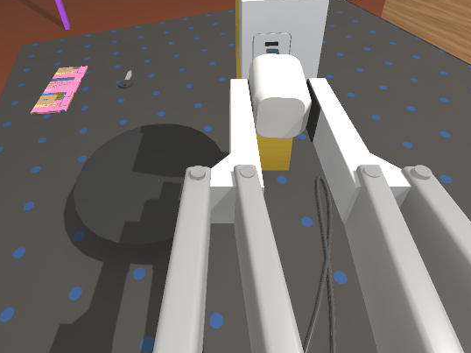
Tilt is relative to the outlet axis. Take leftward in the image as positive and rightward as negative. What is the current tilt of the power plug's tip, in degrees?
-2°
